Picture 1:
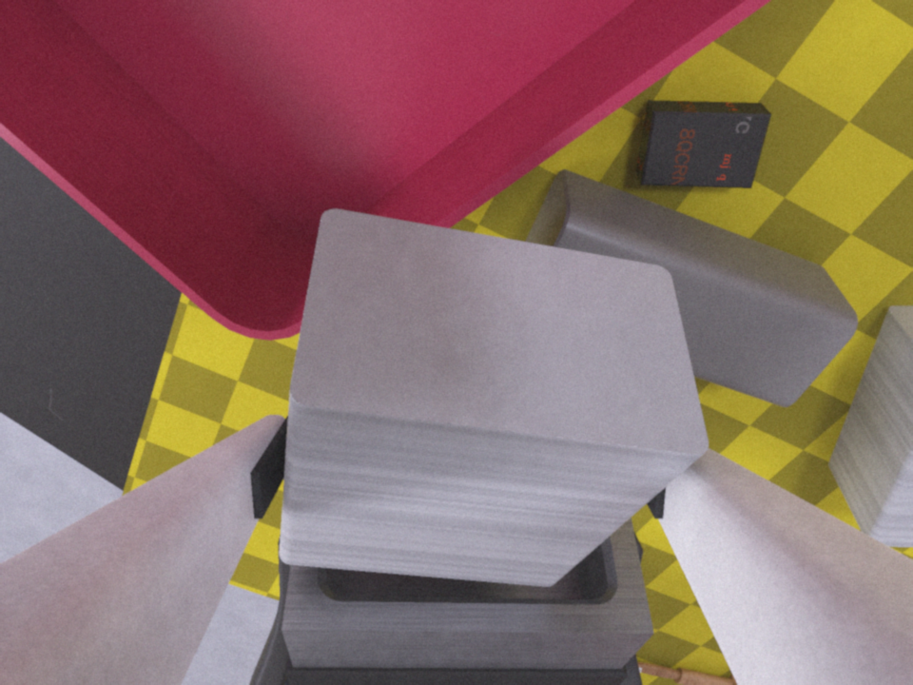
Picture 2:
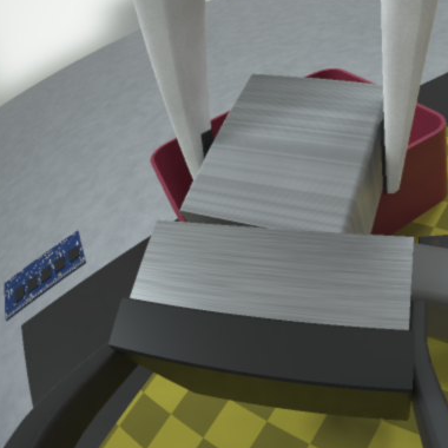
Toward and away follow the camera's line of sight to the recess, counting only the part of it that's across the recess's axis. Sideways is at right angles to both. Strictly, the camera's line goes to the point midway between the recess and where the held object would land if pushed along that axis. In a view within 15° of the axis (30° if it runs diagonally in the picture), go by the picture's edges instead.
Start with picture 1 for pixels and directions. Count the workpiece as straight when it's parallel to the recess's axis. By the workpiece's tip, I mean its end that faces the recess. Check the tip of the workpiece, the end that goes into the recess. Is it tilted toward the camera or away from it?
Away from it
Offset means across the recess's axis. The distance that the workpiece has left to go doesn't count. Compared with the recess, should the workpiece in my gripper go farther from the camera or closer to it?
It should go farther from the camera.
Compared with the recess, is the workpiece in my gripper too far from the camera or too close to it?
It's too close to the camera.
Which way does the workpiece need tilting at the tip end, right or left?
Right
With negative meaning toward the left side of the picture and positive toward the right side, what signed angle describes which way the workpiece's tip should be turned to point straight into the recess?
+8°
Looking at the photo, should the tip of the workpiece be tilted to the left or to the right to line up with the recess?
To the right.
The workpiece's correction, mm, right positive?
9.8 mm
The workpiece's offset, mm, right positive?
-9.8 mm
